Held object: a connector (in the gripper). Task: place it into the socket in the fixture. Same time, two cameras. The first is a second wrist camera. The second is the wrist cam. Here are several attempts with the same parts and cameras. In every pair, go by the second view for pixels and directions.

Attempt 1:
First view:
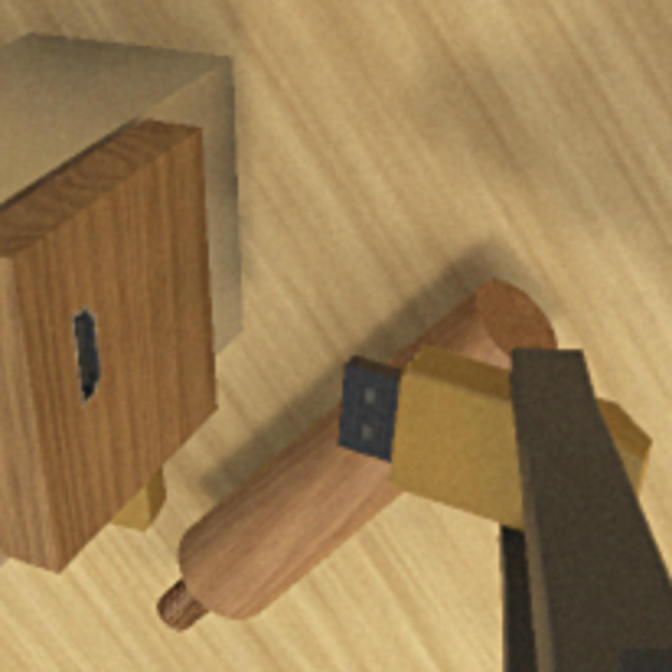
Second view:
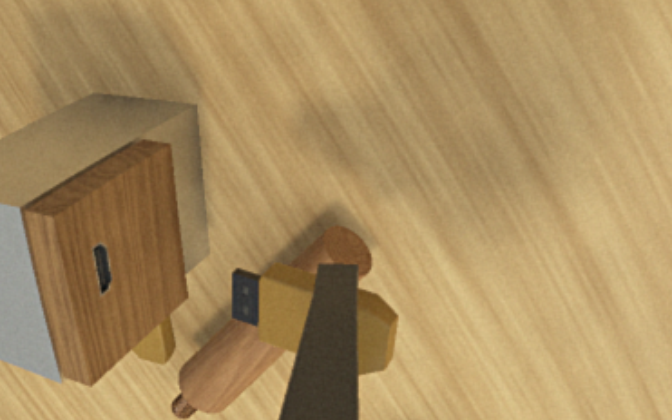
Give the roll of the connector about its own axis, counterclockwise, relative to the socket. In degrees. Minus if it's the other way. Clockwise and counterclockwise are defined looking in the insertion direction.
0.0

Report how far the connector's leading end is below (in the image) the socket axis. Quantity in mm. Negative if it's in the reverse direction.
-3

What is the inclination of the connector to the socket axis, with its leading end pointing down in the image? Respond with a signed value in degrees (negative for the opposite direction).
-3.9

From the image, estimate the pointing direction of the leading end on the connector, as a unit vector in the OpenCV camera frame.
[-0.92, -0.29, 0.27]

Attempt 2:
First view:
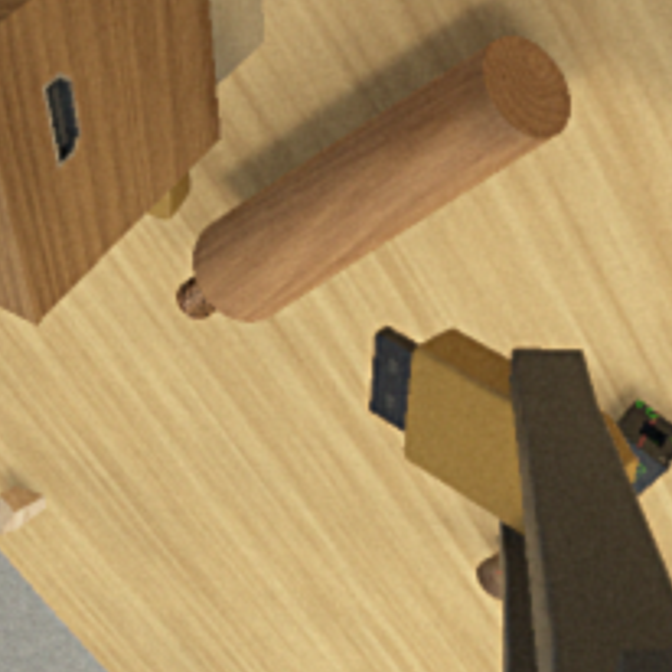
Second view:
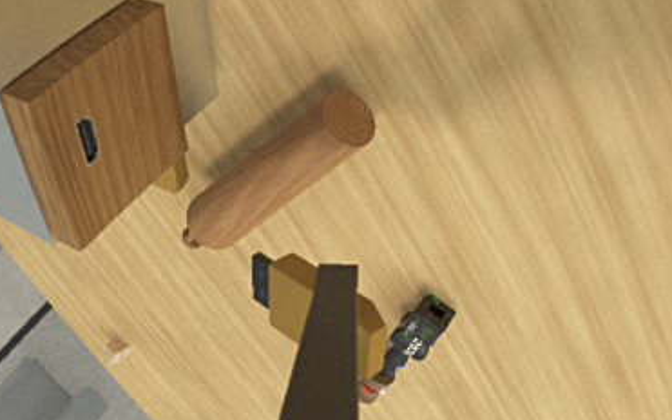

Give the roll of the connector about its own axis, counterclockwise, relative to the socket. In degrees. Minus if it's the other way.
-13.8

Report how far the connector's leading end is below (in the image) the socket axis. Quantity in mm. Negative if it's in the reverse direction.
+14

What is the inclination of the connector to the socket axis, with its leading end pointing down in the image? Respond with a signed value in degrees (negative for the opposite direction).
-6.0

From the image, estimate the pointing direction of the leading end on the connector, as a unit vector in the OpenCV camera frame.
[-0.72, -0.45, 0.52]

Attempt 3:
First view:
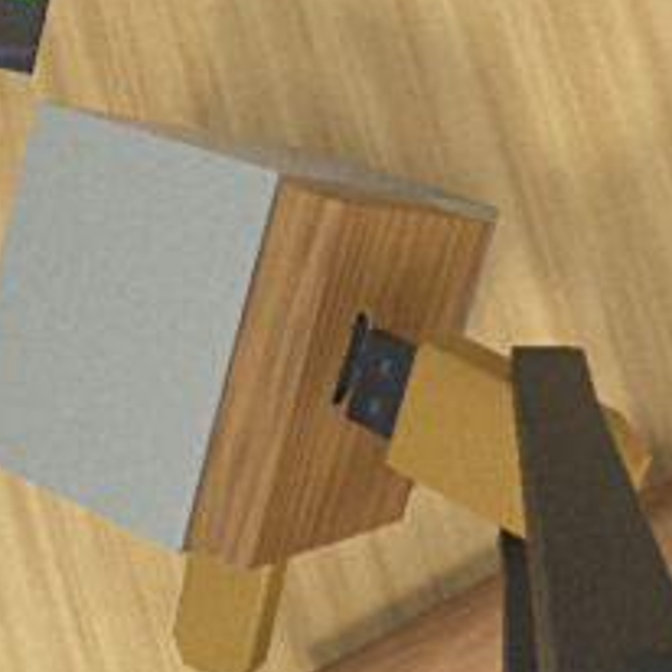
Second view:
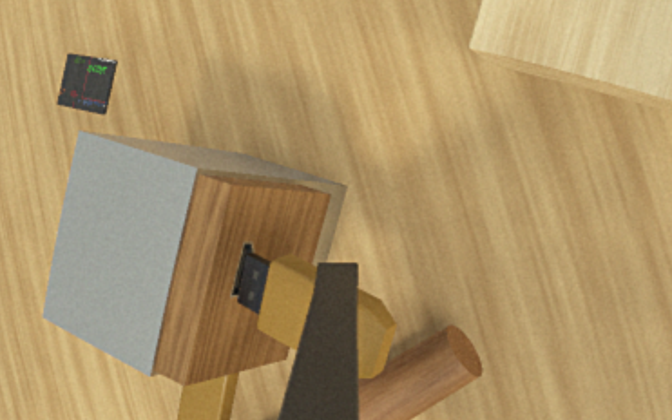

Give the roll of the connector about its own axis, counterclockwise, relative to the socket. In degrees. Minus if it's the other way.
+13.0

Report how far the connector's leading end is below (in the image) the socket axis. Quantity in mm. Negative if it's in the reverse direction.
+1

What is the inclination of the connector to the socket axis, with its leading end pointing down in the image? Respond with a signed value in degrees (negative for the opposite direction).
-5.6

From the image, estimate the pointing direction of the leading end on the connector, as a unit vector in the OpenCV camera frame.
[-0.82, -0.43, 0.37]

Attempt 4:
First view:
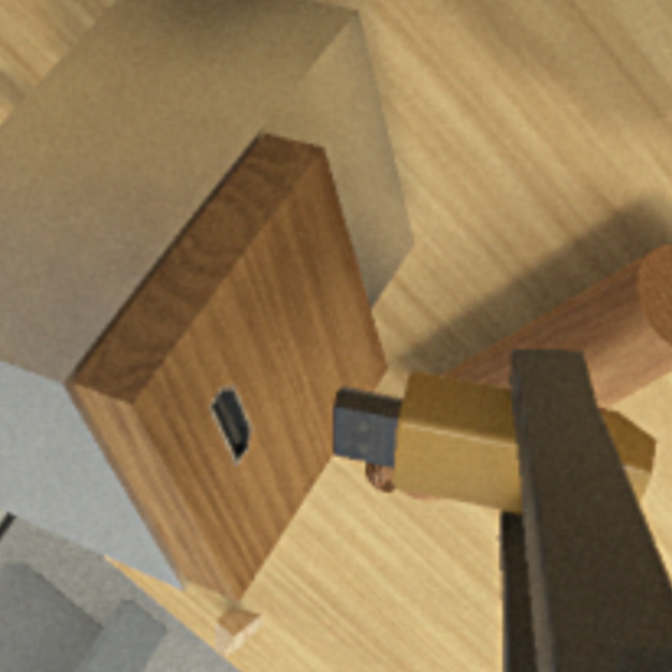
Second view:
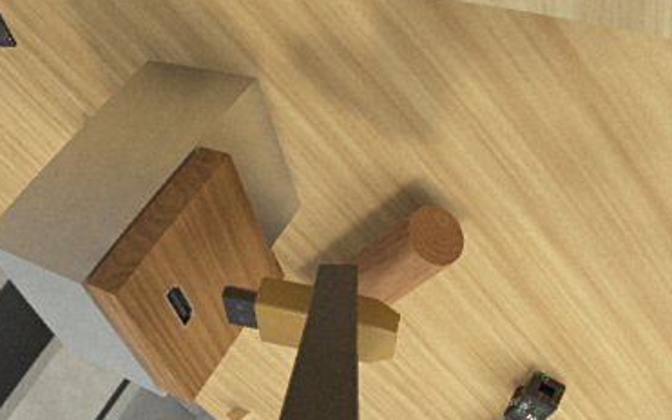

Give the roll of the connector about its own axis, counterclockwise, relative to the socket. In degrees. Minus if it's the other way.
+2.7

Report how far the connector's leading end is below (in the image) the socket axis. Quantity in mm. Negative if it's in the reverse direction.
-5

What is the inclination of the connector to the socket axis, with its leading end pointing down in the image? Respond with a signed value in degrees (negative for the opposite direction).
+8.9

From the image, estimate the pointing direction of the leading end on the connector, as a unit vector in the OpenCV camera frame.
[-0.98, -0.20, 0.07]

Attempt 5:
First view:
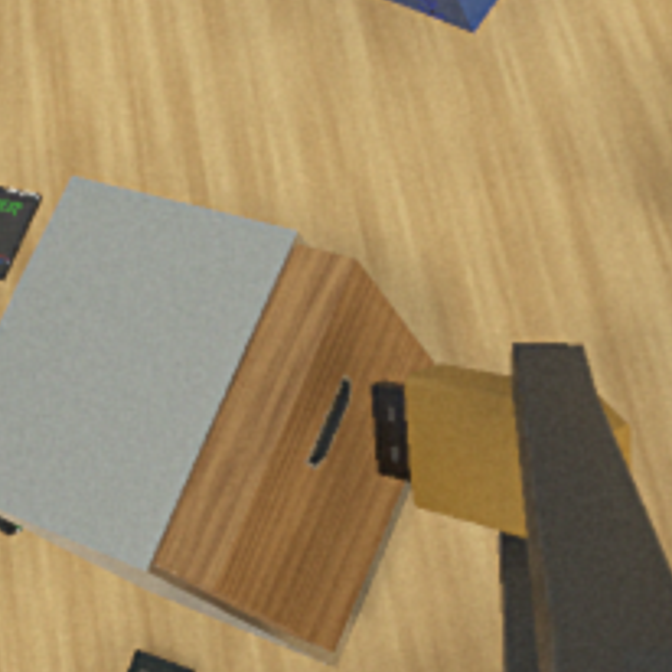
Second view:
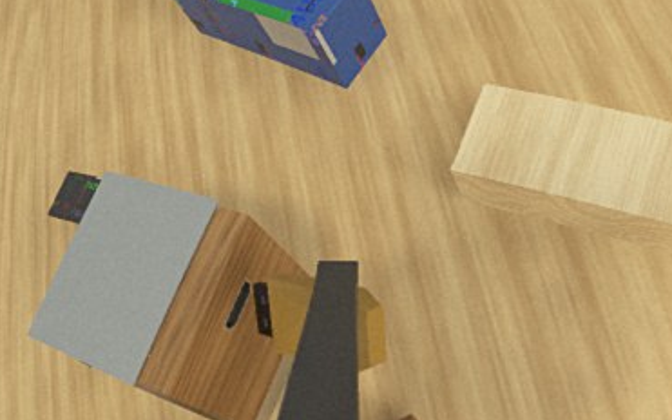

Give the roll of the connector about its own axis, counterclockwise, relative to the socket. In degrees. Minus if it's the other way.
+39.7

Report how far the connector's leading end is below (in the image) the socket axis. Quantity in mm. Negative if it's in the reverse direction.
-2

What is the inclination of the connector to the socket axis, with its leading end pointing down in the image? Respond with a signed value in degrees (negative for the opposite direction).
+2.5

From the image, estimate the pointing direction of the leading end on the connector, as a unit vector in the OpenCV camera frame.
[-0.72, -0.16, 0.68]
